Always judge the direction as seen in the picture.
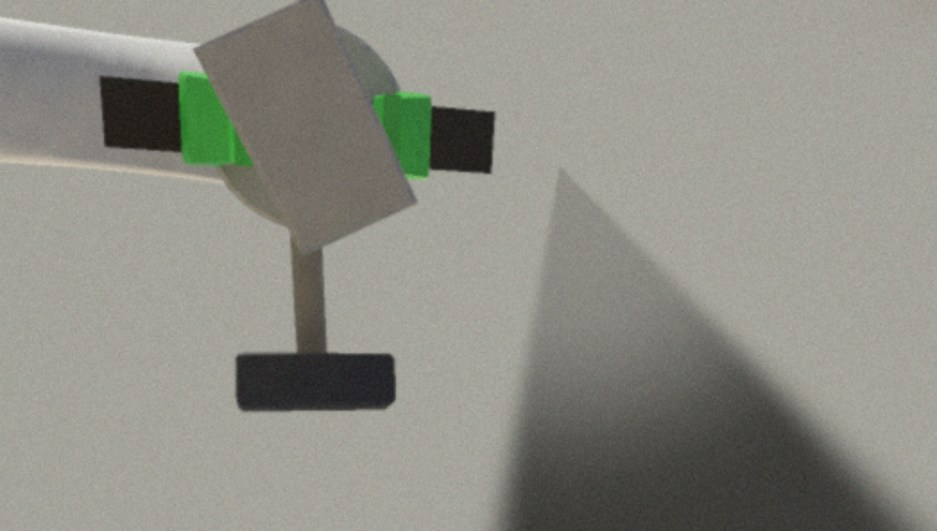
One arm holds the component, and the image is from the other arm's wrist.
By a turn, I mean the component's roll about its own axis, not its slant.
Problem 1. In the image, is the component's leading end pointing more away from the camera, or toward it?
Toward
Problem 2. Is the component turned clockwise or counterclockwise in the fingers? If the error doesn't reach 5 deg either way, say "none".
Counterclockwise
